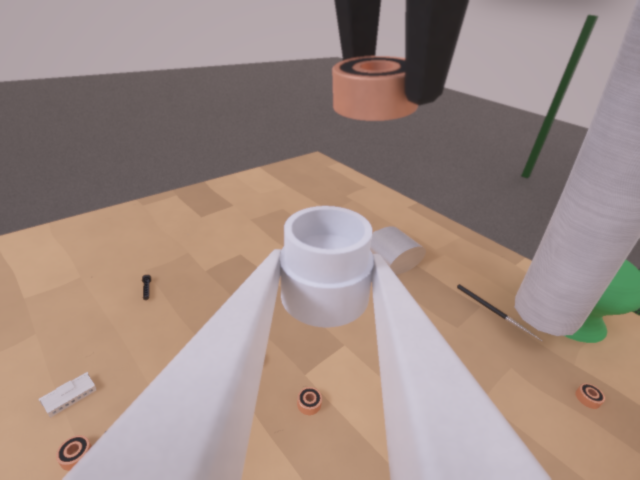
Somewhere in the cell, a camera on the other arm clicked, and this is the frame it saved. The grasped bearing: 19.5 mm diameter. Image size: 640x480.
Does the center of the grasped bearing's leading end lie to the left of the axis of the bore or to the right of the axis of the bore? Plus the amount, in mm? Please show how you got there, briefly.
Leading end at (375, 105), bore at (328, 227)
Gap along the axis ≈ 30.9 mm
Pushed straight in, it lands at (363, 218)
Its miss has a component of 34.0 px to the right
Scale that way ≈ 3.67 px/mm
Offset = 34.0 / 3.67 = 9.3 mm
So: Right, 9.3 mm
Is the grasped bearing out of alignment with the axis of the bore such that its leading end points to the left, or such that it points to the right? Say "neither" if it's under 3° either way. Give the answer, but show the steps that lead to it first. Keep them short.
Leading end at (375, 105)
10 mm back along its center line: (376, 59)
If it were straight, that would be at (380, 58)
The difference has a component of 3.4 px to the left
At about 4.6 px/mm, that's 3.4 / 4.6 = 0.7 mm
Its rear end leans asin(0.7 / 10) = 4° that way, so its leading end points to the right
So: Right
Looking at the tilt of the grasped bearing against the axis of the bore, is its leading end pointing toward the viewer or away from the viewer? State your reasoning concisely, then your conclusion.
If it were straight, the grasped bearing would be seen about 75° from end-on
It's seen about 72° from end-on
Its rear end leans 75 - 72 = 3° toward the viewer, so its leading end points away from the viewer
So: Away
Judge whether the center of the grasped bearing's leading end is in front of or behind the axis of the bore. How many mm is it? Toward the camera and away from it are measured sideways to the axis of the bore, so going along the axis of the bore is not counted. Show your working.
Leading end at (375, 105), bore at (328, 227)
Gap along the axis ≈ 30.9 mm
Pushed straight in, it lands at (363, 218)
Its miss has a component of 11.8 px away from the viewer
Scale that way ≈ 1.92 px/mm
Offset = 11.8 / 1.92 = 6.1 mm
So: Behind, 6.1 mm
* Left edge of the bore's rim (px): (291, 225)
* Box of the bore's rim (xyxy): [291, 209, 365, 249]
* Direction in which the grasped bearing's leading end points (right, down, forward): [0.04, 0.79, 0.61]
